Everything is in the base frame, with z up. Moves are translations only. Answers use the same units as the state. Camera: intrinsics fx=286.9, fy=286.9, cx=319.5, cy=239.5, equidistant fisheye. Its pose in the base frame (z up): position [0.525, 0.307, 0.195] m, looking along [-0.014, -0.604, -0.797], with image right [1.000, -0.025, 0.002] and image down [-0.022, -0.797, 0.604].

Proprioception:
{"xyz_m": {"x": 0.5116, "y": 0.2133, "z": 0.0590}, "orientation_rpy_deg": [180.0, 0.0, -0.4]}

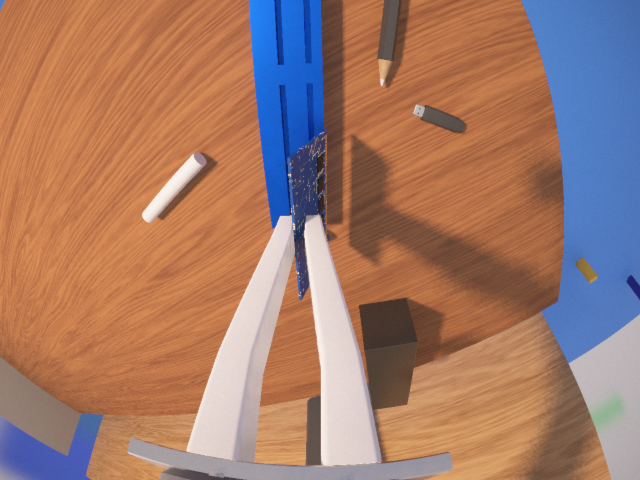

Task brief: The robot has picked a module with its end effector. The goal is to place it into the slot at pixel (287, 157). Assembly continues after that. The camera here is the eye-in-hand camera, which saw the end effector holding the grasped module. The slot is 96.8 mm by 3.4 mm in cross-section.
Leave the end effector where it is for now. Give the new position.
{"x": 0.5116, "y": 0.2133, "z": 0.0590}
